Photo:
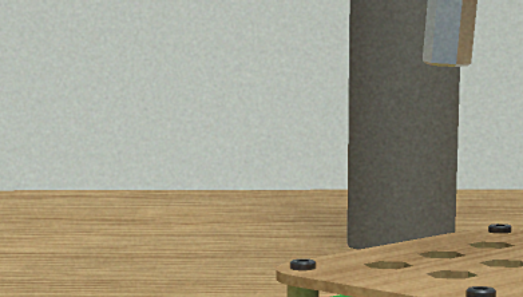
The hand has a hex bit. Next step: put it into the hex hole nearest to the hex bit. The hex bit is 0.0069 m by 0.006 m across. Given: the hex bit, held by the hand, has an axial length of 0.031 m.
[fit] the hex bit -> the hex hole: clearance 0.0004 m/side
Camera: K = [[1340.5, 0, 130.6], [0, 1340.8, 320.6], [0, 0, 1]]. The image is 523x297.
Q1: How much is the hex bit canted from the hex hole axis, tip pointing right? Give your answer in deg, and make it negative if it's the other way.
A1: -4

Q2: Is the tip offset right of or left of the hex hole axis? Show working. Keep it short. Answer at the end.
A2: Tip at [446, 64], hex hole at [451, 274]
Gap along the axis ≈ 30.6 mm
Pushed straight in, it lands at [441, 274]
Its miss has a component of 10.8 px left
Scale that way ≈ 6.92 px/mm
Offset = 10.8 / 6.92 = 1.6 mm
Final answer: left
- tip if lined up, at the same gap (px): [457, 64]
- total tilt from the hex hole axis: 5 deg
